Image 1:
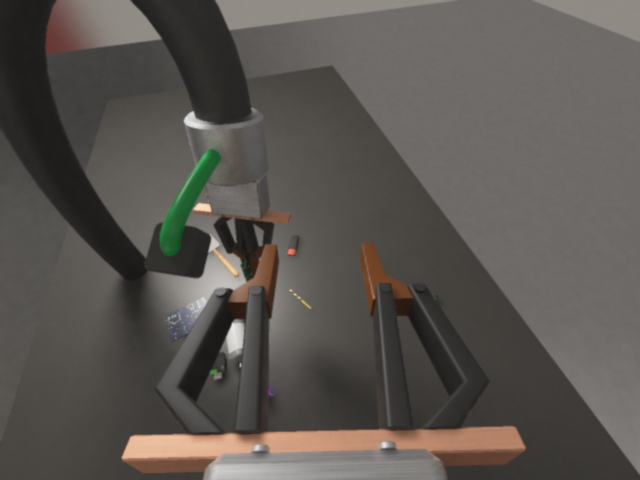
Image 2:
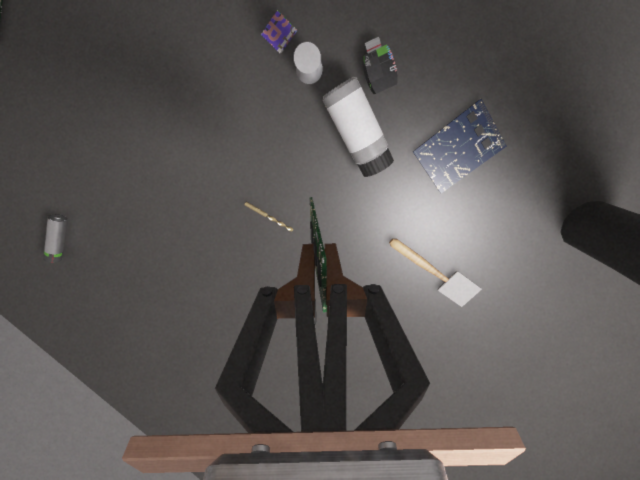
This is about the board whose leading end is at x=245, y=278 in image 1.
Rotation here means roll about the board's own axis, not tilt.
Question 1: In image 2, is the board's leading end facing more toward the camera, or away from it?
toward
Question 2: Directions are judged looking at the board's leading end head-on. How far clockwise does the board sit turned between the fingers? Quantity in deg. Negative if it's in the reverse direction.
-7
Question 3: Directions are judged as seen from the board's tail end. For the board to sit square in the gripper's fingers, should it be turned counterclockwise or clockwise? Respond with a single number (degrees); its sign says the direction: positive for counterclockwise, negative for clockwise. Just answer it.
7
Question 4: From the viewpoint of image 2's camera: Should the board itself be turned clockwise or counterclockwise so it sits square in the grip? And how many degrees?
7 deg clockwise
